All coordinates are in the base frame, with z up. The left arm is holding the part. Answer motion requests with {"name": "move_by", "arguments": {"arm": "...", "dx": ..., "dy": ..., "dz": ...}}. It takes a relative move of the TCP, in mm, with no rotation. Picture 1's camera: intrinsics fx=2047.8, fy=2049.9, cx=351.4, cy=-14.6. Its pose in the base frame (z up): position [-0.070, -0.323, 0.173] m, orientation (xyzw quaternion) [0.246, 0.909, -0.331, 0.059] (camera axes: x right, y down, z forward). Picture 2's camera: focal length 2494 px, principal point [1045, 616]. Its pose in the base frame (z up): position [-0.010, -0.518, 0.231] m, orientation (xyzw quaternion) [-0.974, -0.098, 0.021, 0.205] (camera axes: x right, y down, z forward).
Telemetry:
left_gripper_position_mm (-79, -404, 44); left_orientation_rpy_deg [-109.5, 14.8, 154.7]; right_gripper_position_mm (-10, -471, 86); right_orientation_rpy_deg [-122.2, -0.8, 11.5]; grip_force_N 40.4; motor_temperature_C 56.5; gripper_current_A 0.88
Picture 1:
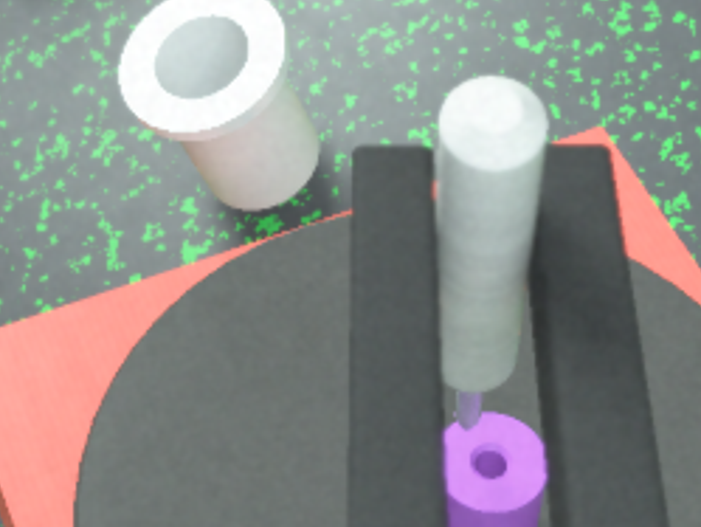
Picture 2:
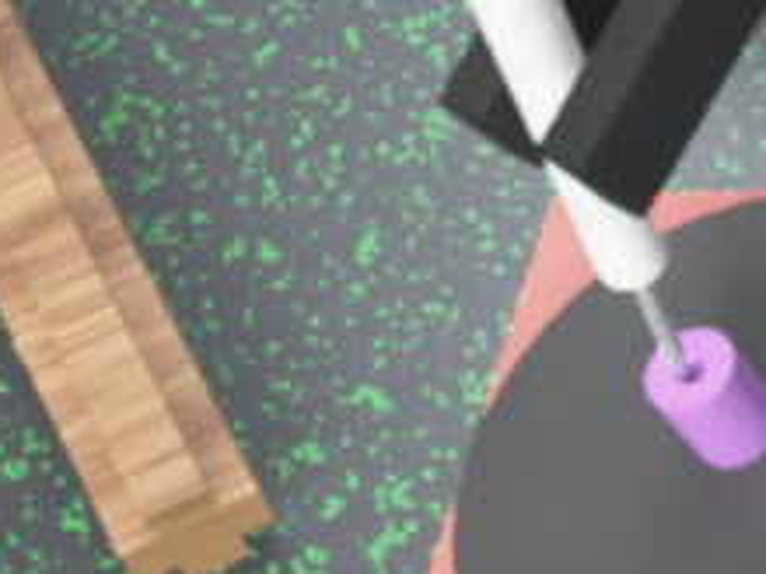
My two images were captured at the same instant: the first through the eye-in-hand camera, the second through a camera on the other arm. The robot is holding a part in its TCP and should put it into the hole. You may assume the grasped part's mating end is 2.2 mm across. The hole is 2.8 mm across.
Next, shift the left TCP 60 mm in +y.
{"name": "move_by", "arguments": {"arm": "left", "dx": 0, "dy": 60, "dz": 0}}
